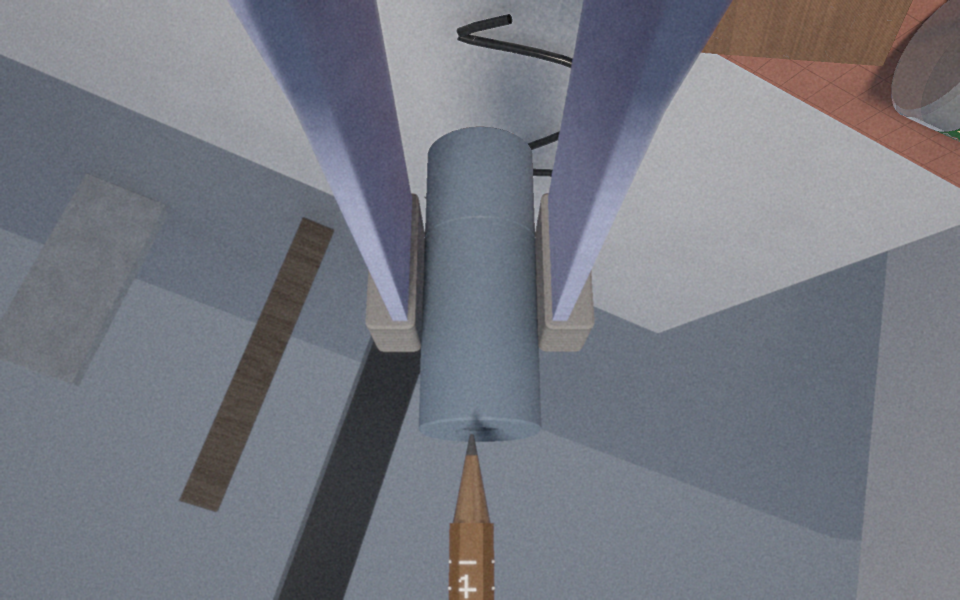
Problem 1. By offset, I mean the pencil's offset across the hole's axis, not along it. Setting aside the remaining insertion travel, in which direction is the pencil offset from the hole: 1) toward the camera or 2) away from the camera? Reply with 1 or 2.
1

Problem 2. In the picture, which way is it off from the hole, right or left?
left

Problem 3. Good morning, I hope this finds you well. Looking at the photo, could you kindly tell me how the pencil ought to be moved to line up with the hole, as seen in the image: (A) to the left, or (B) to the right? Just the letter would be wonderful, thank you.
B

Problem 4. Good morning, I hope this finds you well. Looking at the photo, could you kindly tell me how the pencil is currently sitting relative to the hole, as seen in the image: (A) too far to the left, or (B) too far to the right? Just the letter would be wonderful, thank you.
A

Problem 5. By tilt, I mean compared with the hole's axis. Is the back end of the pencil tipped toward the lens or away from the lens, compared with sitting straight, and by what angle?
Away from the lens, 2.9°

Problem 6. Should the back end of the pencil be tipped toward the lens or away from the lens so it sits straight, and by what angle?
Toward the lens, 2.9°
